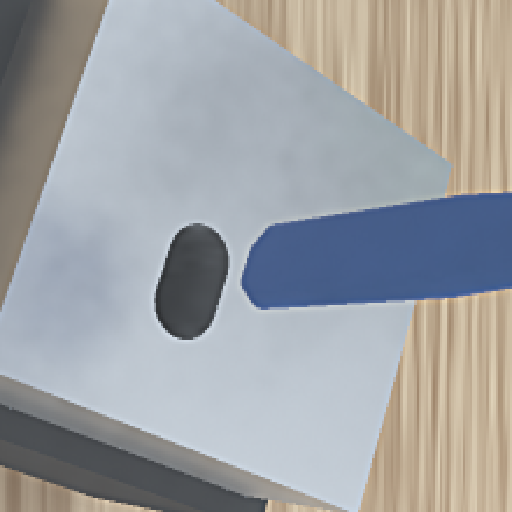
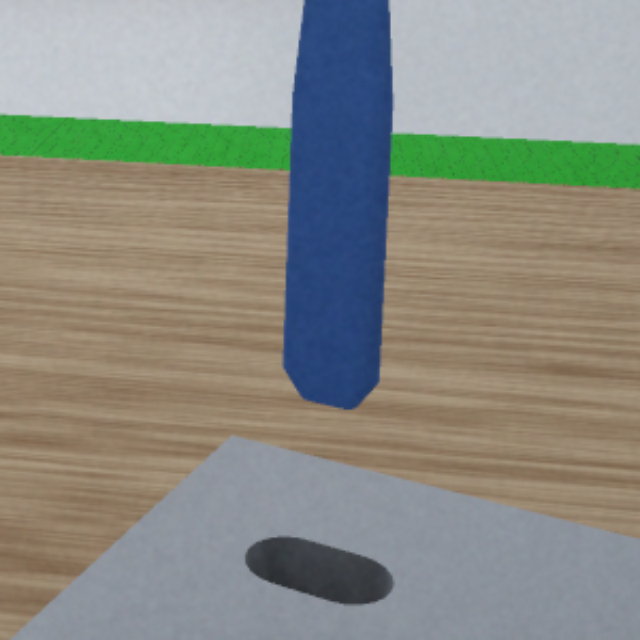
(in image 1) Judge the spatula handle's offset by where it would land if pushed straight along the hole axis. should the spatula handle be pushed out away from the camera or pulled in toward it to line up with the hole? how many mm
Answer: pushed out away from the camera, 3.9 mm
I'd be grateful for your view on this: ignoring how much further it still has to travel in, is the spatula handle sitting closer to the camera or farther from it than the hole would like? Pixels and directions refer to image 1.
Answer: closer
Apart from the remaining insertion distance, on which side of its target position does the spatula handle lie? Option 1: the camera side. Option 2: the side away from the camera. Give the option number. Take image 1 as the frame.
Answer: 1
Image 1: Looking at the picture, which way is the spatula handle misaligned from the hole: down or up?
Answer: Up
